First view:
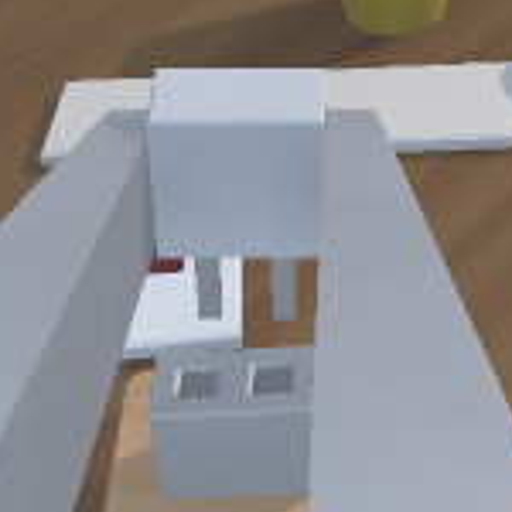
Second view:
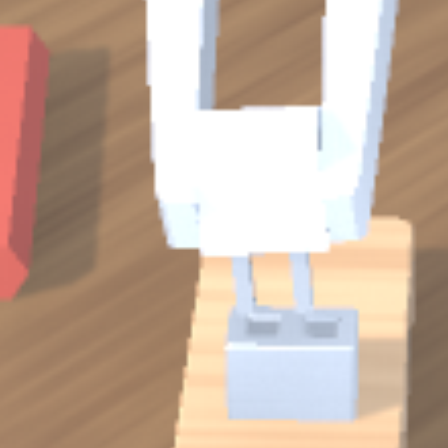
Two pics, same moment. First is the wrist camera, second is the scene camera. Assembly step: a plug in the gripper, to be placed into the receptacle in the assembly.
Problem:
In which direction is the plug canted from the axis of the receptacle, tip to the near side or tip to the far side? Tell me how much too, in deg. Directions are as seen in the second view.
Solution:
near side, 3°
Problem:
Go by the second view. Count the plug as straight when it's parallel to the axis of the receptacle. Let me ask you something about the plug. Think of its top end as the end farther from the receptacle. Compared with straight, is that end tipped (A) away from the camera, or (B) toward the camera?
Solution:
A
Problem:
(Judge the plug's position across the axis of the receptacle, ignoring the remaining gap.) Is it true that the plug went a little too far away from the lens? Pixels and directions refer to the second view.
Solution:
No
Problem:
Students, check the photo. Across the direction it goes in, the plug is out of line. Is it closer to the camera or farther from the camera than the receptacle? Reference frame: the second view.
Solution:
Closer
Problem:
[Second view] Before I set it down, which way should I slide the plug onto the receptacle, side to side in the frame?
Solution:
Right
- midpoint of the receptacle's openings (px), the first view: [234, 379]
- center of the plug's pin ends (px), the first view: [247, 311]
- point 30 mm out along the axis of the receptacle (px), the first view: [198, 154]
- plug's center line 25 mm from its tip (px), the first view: [239, 129]
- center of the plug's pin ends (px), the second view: [276, 309]
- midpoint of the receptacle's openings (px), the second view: [292, 326]
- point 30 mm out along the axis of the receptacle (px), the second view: [289, 145]
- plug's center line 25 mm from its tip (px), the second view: [258, 152]
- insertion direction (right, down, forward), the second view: [-0.03, 0.85, 0.53]
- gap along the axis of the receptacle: 5.8 mm
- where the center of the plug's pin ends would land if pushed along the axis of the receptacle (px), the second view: [276, 343]
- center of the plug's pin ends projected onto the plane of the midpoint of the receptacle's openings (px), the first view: [253, 351]
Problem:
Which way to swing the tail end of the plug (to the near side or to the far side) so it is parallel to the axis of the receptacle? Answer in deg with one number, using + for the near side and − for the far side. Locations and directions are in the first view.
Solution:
-4
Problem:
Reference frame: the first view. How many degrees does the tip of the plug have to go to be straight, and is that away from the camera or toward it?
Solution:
4°, toward the camera
